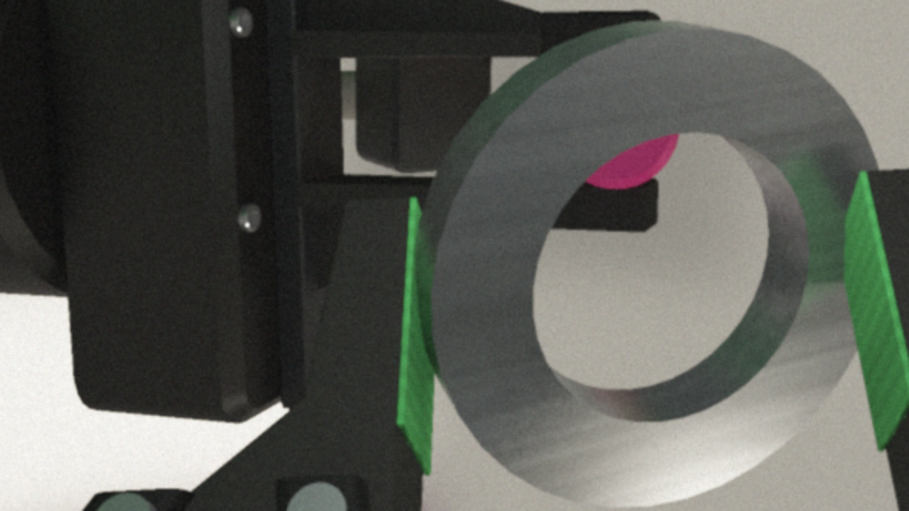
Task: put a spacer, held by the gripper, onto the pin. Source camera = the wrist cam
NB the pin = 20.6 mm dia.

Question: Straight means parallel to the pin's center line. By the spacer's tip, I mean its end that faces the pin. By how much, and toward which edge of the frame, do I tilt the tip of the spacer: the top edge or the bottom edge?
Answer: 9° toward the bottom edge

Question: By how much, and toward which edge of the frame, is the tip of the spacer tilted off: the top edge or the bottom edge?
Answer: 9° toward the top edge

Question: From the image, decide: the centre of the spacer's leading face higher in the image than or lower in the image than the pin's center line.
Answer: lower

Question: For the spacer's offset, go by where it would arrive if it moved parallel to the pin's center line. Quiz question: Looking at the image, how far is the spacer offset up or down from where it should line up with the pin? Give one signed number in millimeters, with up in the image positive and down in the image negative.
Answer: -10.9 mm

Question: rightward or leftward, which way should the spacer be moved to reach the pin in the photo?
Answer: rightward

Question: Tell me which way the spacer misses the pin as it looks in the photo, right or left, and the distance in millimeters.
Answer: Left, 2.0 millimeters

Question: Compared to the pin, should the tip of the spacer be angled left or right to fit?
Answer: Right.

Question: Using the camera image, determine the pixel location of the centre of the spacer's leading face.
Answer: (644, 258)

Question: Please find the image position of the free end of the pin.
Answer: (617, 126)

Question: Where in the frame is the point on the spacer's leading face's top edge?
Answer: (662, 20)

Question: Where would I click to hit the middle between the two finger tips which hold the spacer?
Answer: (637, 221)

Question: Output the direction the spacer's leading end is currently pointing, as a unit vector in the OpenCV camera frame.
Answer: [-0.37, -0.28, 0.89]

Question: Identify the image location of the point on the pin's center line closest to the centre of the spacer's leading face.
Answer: (665, 151)

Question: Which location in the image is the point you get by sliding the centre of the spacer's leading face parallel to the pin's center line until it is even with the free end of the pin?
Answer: (604, 193)
